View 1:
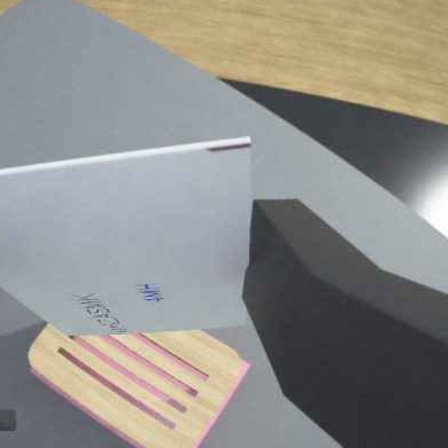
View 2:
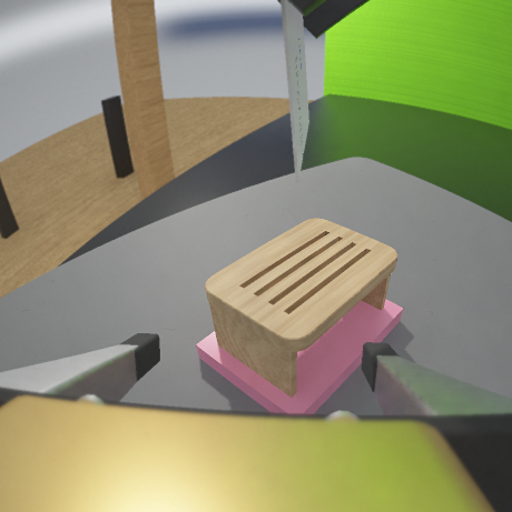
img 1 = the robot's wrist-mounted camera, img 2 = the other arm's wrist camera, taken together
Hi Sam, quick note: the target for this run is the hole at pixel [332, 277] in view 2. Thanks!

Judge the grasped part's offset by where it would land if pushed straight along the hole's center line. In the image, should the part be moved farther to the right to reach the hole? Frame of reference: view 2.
Yes

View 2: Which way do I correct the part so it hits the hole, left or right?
right

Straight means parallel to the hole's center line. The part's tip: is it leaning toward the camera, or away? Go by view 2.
away

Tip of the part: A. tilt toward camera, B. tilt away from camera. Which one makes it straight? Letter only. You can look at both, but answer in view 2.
A

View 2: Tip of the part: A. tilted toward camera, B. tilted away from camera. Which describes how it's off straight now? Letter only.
B

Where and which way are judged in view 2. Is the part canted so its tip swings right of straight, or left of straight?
Right

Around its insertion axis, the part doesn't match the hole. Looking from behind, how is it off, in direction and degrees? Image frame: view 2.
Counter-clockwise by 35°

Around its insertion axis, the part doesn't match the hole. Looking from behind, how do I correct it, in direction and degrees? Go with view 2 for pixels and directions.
Clockwise by 35°

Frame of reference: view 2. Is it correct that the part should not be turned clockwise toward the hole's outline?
No

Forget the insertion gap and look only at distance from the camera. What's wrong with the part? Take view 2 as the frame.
Too far from the camera.

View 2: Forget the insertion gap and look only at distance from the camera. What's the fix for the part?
Move it toward the camera.
